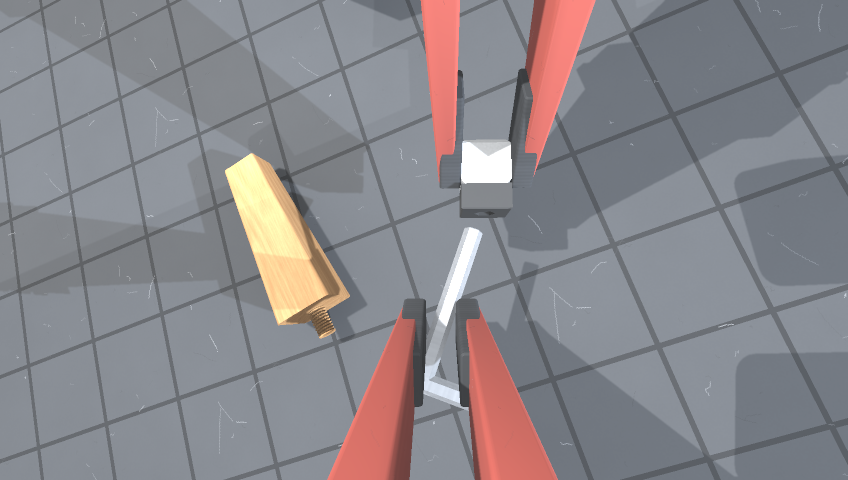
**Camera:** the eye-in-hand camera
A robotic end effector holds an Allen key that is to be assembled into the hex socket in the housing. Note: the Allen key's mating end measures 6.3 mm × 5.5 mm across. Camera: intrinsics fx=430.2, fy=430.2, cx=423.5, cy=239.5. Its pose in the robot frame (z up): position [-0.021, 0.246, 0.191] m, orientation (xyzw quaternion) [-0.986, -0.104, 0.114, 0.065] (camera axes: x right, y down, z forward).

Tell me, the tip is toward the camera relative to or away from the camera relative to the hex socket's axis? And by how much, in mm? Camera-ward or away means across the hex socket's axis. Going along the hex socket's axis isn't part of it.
2 mm toward
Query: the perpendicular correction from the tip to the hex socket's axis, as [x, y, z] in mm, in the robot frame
[3.5, 0.8, -2.4]
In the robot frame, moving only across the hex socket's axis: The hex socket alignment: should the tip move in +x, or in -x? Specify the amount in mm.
3 mm +x
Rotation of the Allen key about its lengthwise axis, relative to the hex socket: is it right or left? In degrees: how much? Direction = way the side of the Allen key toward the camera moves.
0.0°
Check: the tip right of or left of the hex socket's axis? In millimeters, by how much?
4 mm left
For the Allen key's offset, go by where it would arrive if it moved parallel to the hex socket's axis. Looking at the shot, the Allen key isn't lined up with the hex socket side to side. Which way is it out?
Left
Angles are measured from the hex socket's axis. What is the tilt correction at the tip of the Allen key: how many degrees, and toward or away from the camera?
5.3° toward the camera
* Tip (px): (473, 229)
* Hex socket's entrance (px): (484, 213)
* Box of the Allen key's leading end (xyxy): [465, 226, 482, 233]
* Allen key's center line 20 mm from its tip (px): (454, 286)
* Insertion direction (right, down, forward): [0.00, -0.99, 0.15]
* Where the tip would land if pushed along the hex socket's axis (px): (473, 212)
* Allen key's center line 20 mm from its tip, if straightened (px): (475, 289)
